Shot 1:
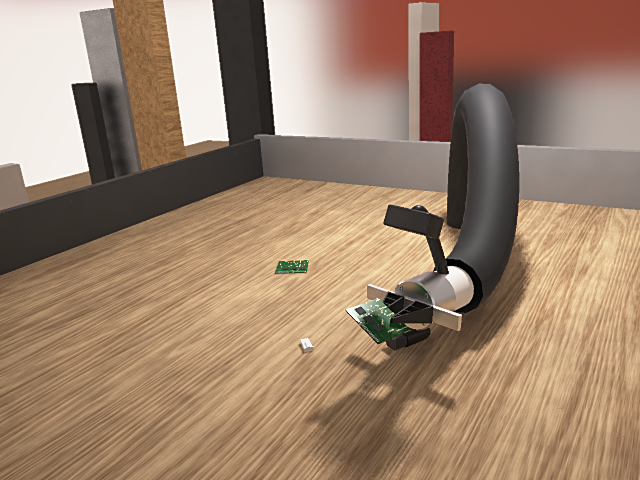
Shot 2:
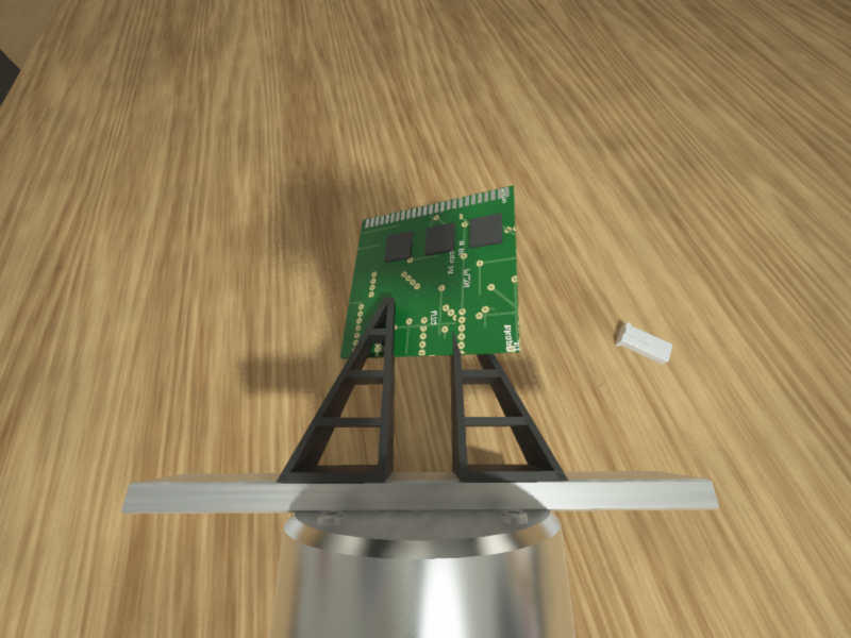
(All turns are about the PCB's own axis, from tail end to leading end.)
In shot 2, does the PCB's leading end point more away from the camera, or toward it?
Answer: Away
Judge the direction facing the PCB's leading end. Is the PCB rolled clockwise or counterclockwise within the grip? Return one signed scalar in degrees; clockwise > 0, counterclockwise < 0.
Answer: +23
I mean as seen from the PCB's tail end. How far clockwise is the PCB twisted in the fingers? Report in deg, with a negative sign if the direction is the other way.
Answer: -23
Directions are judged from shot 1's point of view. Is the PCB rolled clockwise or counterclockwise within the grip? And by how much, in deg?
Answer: 23° clockwise
